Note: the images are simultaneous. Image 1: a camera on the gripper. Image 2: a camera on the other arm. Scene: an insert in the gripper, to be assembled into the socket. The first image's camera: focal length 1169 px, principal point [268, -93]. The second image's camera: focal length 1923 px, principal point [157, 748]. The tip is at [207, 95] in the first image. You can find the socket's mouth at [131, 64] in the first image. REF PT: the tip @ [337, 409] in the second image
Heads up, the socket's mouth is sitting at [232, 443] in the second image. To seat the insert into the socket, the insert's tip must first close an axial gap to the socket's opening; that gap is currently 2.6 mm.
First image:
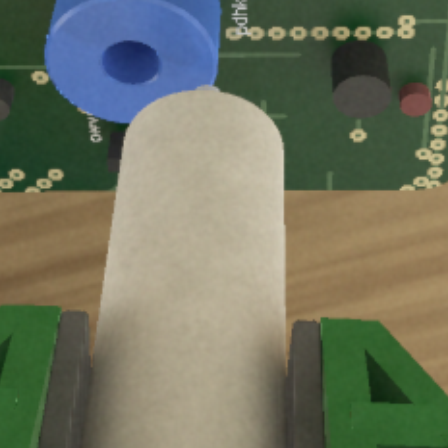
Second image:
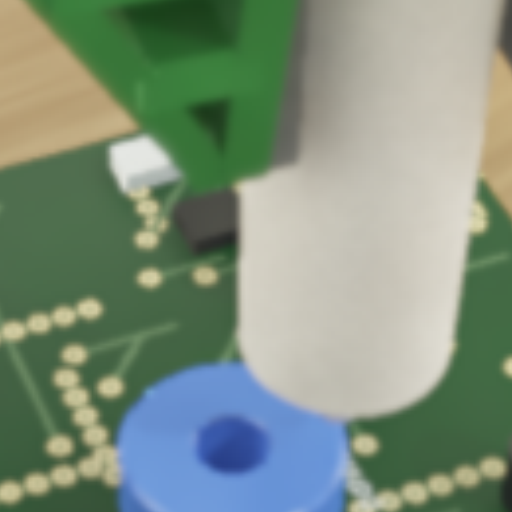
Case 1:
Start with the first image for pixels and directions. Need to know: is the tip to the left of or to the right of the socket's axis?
Right
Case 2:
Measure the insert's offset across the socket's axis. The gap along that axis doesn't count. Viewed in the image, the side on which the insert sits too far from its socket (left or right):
Right
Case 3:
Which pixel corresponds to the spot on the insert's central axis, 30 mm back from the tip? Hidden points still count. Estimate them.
[189, 368]
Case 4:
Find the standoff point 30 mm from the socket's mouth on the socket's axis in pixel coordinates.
[92, 324]
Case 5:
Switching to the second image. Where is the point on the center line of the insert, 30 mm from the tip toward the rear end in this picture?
[368, 65]
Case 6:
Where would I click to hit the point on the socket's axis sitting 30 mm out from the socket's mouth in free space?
[240, 112]
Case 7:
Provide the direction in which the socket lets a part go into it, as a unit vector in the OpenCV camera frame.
[0.02, 0.55, 0.84]
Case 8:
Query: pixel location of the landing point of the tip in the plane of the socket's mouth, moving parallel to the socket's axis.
[335, 432]
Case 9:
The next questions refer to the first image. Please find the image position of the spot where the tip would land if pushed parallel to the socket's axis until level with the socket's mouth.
[208, 78]
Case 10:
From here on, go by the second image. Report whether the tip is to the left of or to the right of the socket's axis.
Right
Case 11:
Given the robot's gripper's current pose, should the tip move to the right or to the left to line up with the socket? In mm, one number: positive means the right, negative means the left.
-7.6
